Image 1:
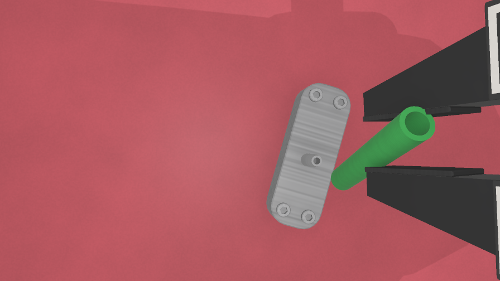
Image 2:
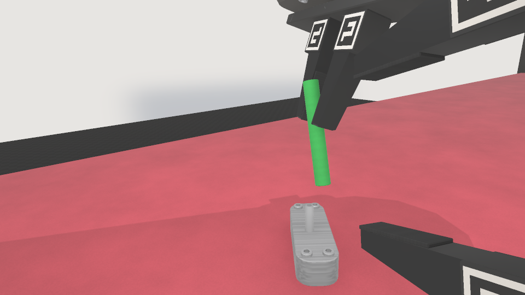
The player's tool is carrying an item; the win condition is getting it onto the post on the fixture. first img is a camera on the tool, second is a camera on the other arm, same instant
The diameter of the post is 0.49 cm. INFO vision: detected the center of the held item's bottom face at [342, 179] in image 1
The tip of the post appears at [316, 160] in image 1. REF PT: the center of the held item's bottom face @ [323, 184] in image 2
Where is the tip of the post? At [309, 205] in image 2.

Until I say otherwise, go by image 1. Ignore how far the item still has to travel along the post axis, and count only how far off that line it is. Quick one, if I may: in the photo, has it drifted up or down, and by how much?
Down, 5 mm
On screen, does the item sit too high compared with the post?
No
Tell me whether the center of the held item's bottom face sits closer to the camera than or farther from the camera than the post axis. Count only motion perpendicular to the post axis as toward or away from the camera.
Farther
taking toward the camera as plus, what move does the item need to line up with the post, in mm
+6 mm
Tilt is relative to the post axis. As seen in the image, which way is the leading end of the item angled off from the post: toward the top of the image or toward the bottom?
bottom
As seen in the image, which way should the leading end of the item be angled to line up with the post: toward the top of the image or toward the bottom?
top
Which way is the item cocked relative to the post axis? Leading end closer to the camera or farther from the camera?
Farther
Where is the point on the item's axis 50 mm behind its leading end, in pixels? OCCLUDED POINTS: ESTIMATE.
[414, 125]
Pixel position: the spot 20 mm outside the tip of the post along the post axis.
[333, 162]
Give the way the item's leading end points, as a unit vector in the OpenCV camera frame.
[-0.08, 0.31, 0.95]
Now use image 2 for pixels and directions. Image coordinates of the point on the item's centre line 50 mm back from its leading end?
[310, 84]
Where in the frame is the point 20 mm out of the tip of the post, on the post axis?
[309, 168]
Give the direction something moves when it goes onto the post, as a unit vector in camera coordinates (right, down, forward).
[0.04, 0.96, 0.29]
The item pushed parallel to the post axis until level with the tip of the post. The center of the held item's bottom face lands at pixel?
[322, 208]
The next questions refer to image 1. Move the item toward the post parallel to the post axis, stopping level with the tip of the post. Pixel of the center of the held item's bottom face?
[330, 176]
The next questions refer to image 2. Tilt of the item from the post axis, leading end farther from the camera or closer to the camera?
Closer
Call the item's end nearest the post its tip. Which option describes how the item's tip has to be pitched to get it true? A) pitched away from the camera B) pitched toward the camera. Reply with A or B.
A
